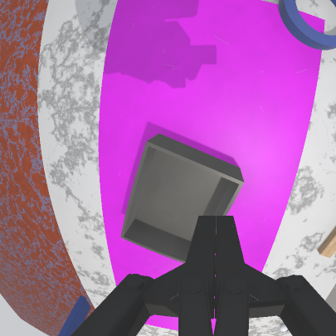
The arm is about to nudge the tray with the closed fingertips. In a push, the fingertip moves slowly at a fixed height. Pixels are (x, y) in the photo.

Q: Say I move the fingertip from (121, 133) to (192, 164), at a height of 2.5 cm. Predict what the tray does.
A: It slides, and turns clockwise by about 35° (seen from above).

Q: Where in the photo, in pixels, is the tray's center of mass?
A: (178, 202)

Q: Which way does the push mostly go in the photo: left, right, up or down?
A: right
